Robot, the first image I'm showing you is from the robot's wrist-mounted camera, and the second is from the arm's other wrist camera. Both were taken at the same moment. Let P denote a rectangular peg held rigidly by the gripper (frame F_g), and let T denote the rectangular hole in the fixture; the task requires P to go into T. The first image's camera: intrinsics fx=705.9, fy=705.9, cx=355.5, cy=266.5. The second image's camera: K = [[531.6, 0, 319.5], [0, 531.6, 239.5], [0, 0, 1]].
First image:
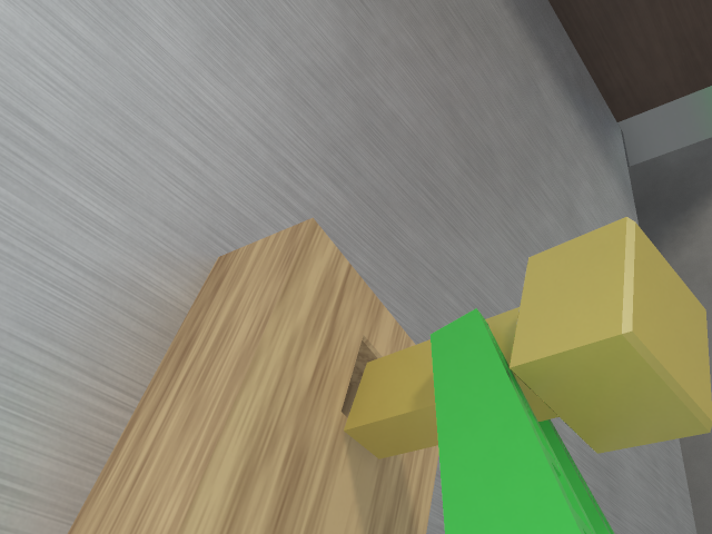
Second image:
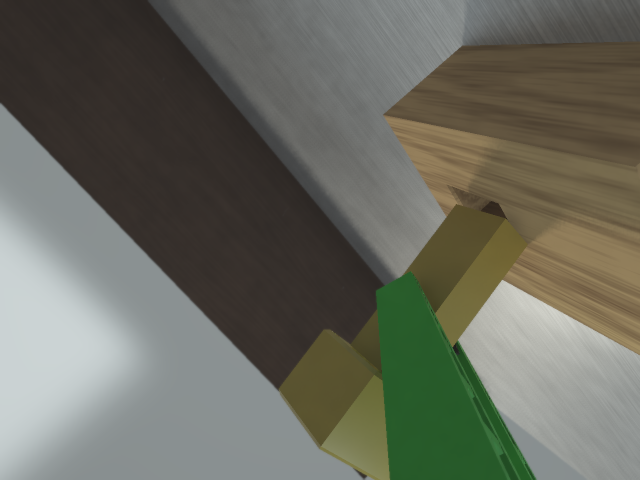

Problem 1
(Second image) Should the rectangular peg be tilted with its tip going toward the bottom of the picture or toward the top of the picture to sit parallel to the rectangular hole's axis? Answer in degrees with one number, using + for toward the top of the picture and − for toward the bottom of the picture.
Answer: -10

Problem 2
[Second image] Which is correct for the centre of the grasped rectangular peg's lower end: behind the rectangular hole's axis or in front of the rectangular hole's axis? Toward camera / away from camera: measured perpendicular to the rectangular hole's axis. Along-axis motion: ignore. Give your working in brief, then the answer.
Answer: The second image: tip at x=490, y=223, rectangular hole at x=482, y=213
The first image: tip at x=372, y=409, rectangular hole at x=371, y=391
Let g be the gap along the axis, d the offset away from the second image's camera, and s the offset downward in the second image
s ≈ 3.4 mm
In the second image it looks 0.3 mm out along the axis: 0.94 g + 0.33 d = 0.3
In the first image it looks 4.0 mm across the axis (down is positive): -1.0 d - 0.1 s = 4.0
Solving: g = 1.8 mm, d = -4.3 mm
Answer: in front
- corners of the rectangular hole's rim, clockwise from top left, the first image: x=364, y=339, x=395, y=374, x=378, y=446, x=344, y=410
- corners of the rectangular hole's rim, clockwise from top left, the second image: x=448, y=186, x=497, y=205, x=518, y=242, x=469, y=220
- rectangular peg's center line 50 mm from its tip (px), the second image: x=375, y=378
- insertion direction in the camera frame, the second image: [0.74, -0.66, 0.09]
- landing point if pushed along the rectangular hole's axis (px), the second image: x=495, y=219
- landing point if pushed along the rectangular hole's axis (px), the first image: x=366, y=411

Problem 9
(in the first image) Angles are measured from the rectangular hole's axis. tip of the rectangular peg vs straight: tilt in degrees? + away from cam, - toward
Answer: +10°
